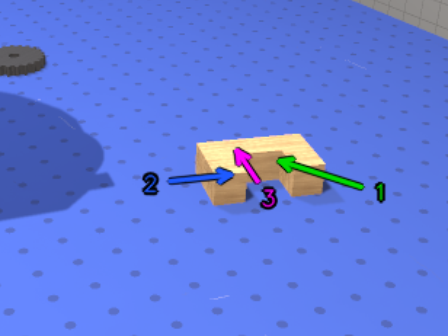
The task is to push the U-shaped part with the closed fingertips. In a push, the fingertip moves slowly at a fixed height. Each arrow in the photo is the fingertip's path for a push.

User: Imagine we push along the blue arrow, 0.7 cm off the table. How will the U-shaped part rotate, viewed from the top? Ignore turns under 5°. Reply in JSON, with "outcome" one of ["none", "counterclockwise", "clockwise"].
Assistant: {"outcome": "none"}

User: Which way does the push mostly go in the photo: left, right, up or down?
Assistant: right
